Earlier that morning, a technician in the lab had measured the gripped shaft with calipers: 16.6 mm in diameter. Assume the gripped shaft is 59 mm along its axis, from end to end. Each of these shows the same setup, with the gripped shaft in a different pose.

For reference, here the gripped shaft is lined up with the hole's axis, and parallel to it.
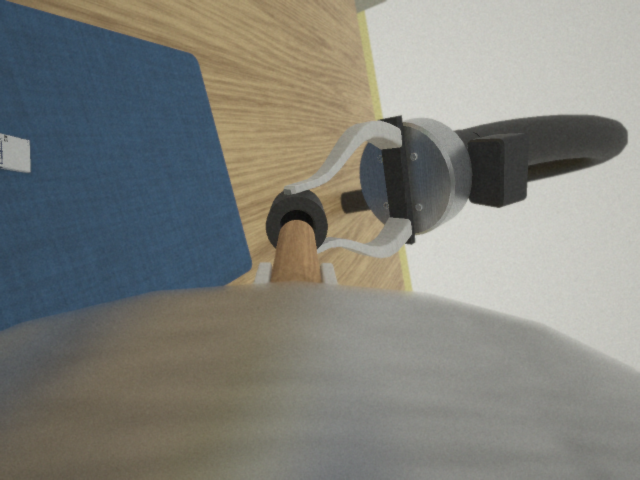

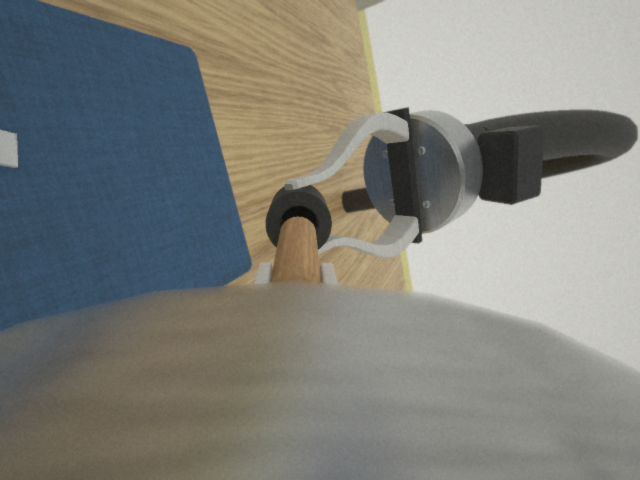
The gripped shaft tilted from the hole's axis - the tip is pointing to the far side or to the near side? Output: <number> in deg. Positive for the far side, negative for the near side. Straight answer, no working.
-2.3

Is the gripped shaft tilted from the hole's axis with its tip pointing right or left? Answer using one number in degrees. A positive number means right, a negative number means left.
0.8

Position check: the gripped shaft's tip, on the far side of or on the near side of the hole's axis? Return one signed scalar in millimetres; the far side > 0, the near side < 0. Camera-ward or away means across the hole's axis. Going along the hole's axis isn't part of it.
2.4
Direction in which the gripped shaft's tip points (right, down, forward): [-0.05, -0.34, 0.94]

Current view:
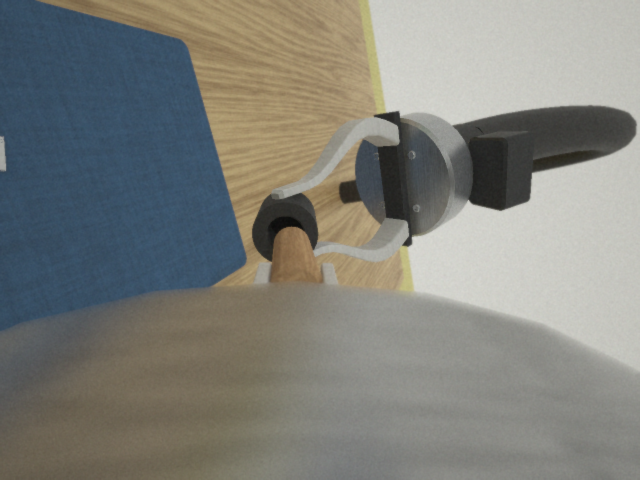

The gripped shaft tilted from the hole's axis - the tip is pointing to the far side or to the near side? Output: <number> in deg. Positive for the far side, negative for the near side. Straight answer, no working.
7.2

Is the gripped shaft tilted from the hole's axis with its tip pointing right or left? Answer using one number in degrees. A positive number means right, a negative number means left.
-2.2

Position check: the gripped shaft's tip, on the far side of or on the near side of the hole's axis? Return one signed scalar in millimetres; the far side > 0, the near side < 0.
2.2
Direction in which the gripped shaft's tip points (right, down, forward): [-0.11, -0.22, 0.97]

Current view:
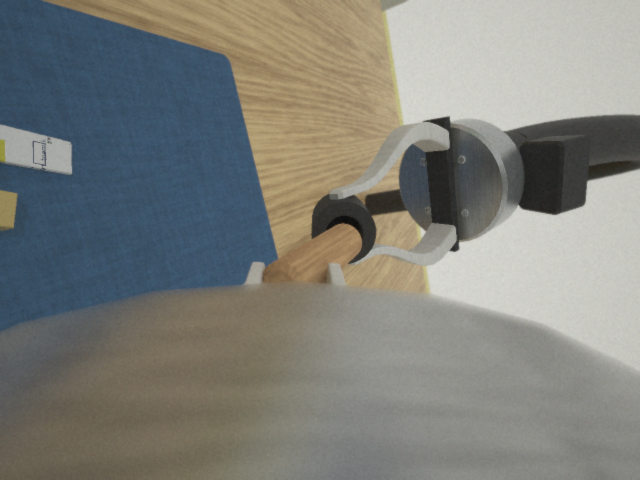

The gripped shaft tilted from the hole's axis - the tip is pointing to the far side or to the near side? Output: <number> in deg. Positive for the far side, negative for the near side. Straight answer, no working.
8.3

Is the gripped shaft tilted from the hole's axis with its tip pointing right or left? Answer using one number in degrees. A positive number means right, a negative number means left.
23.5

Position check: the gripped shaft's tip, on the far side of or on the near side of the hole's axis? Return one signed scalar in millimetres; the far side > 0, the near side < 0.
0.0
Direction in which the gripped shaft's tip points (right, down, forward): [0.41, -0.25, 0.88]

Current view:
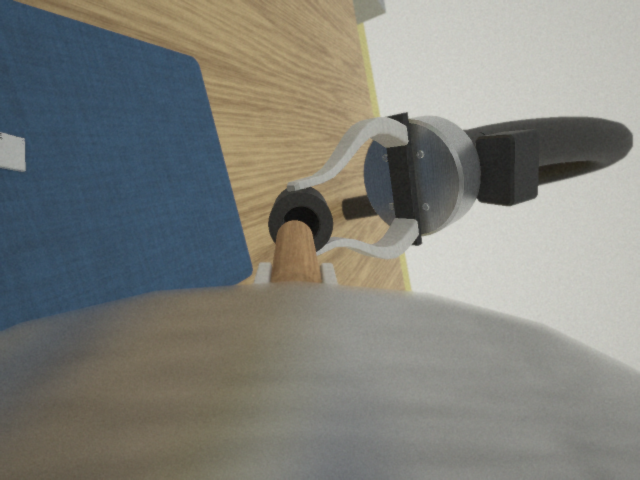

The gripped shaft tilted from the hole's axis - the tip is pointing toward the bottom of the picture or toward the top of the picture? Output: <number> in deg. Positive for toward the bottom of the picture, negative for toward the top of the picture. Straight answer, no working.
-1.3

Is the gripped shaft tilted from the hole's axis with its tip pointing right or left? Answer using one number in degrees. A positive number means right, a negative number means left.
-1.1

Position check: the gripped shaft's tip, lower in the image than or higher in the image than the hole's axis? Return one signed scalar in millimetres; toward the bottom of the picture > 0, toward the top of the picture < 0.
3.6
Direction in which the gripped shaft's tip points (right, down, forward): [-0.08, -0.29, 0.95]

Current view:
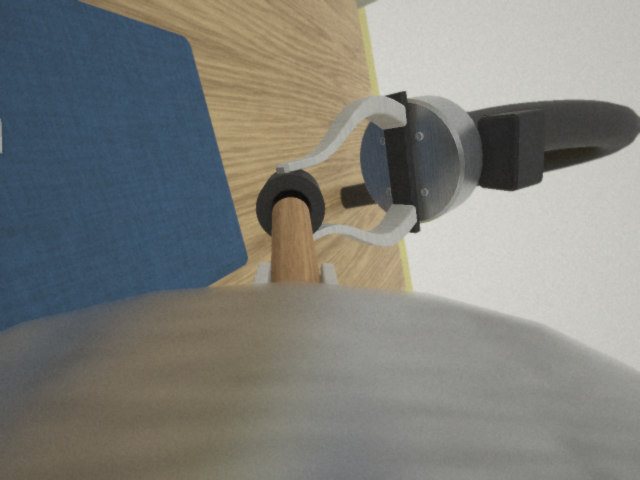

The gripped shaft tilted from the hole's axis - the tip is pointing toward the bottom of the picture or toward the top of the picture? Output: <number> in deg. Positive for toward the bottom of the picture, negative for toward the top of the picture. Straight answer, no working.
-15.9

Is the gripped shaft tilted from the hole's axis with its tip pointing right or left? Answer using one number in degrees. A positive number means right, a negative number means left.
-2.9

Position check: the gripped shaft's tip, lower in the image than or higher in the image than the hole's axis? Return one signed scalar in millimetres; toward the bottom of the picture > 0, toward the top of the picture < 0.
0.4
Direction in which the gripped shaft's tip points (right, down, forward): [-0.11, -0.55, 0.83]

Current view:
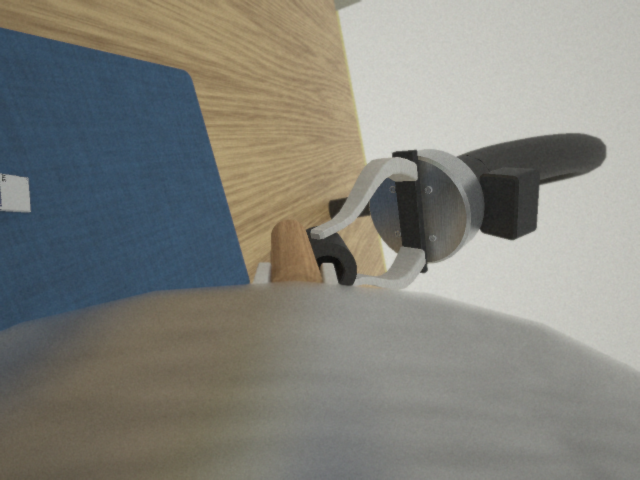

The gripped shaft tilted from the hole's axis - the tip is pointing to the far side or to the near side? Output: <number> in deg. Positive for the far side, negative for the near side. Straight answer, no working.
0.1

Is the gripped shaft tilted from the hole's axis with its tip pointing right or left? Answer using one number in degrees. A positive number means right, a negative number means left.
-0.1

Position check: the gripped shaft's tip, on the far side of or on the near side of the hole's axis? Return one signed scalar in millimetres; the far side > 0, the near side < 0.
-26.2
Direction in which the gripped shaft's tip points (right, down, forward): [-0.13, -0.30, 0.94]
